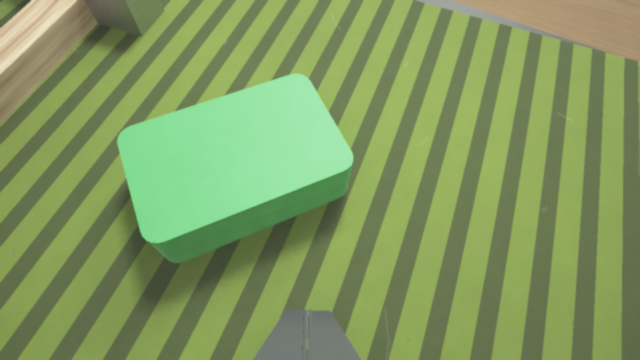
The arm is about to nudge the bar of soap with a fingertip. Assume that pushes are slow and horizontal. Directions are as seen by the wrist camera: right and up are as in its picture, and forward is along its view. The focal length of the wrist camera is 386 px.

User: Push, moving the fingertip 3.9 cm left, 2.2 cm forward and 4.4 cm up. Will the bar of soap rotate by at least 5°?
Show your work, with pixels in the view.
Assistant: The push goes from [307, 315] to [208, 180].
In the view, it goes mostly up.
The center of mass is at [239, 163]. Projected to the push's height, it's at [237, 154].
The push's line passes left of the center of mass.
Pushing up, left of the center of mass, turns it clockwise.
Answer: Yes.

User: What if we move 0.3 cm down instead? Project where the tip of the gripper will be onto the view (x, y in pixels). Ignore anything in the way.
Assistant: [307, 325]
